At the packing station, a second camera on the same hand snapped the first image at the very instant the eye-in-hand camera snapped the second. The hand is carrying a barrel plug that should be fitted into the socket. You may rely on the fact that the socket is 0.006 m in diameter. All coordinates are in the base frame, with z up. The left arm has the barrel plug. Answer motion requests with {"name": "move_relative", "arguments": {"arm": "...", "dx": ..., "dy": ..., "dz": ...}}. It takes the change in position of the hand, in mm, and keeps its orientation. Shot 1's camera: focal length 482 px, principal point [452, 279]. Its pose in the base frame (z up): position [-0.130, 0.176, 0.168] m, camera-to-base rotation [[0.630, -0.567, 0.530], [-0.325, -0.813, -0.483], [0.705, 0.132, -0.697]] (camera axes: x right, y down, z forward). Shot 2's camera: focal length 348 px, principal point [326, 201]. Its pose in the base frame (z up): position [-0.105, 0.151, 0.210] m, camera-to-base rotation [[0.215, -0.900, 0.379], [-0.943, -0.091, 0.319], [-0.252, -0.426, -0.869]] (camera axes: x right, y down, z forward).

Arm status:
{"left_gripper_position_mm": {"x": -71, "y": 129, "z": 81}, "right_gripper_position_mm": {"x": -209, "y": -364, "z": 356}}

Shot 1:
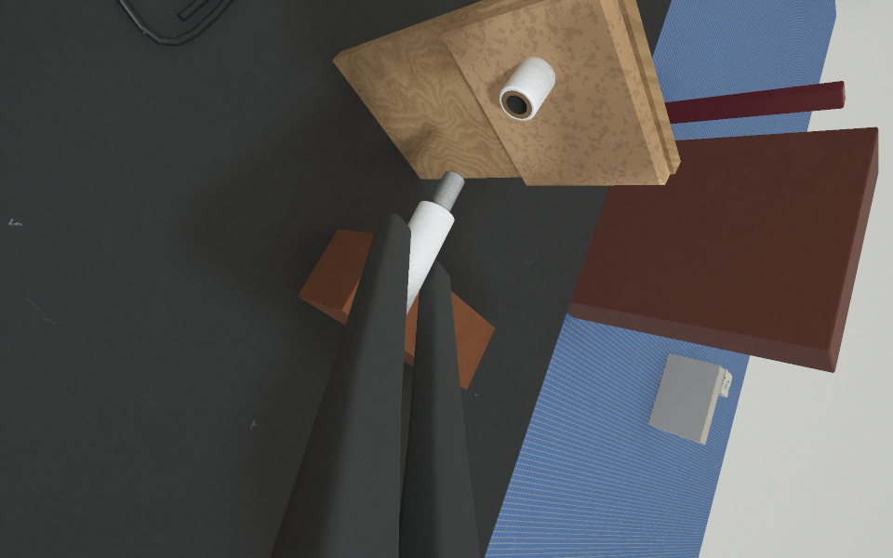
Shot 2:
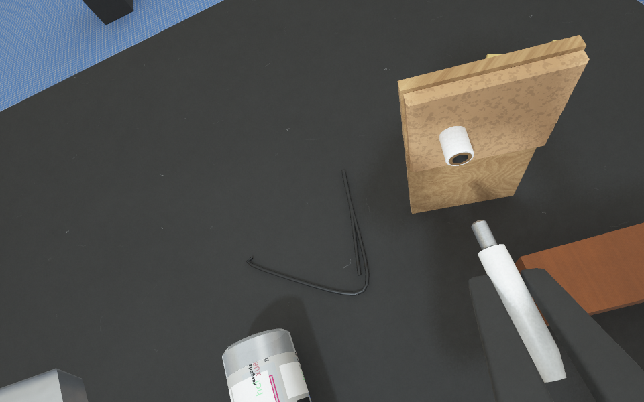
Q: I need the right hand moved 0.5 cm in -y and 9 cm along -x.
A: {"name": "move_relative", "arguments": {"arm": "right", "dx": -90, "dy": -5, "dz": 0}}
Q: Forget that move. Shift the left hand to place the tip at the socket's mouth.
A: {"name": "move_relative", "arguments": {"arm": "left", "dx": 24, "dy": 8, "dz": 5}}
